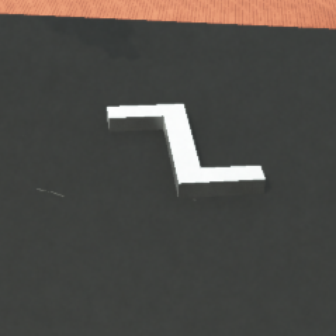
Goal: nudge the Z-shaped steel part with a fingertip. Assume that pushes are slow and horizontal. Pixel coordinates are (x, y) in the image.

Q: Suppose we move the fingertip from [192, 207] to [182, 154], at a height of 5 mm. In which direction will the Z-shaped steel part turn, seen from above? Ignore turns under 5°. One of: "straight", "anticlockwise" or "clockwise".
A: straight
